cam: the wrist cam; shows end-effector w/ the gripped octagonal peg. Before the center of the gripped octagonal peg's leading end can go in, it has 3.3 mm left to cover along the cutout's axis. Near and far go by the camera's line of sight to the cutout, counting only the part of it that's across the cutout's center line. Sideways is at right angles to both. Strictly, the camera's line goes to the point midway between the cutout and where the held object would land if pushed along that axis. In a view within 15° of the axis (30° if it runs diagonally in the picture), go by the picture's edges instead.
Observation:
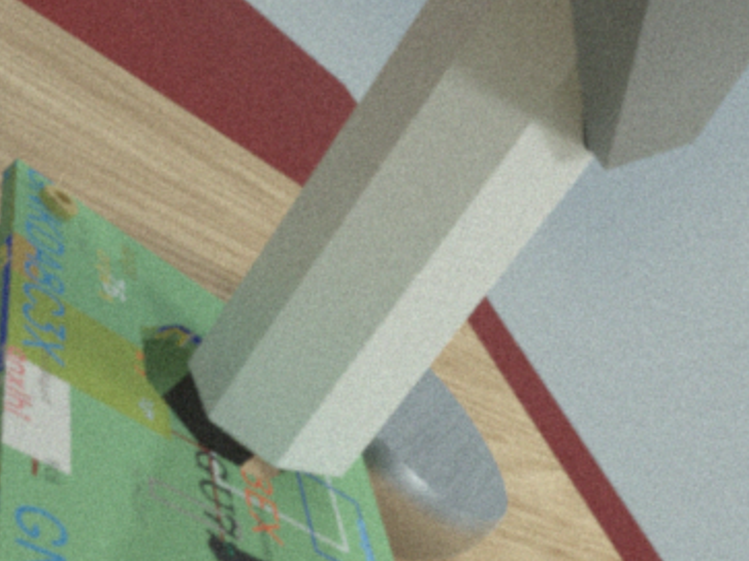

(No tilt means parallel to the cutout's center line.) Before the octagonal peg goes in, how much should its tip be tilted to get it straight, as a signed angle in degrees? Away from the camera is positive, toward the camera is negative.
-10°
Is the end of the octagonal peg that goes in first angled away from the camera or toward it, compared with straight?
away
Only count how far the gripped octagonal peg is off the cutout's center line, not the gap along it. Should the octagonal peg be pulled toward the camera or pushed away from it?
pulled
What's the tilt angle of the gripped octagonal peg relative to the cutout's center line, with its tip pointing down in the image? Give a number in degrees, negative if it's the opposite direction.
+12
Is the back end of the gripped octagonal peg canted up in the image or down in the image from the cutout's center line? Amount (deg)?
up, 12 deg
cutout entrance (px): (221, 400)
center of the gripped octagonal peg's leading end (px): (278, 408)
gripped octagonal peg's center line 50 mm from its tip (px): (496, 108)
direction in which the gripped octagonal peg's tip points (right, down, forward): [-0.61, 0.69, 0.39]
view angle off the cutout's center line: 66 deg
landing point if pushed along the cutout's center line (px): (261, 423)
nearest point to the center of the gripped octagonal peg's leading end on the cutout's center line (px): (239, 384)
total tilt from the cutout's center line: 15 deg
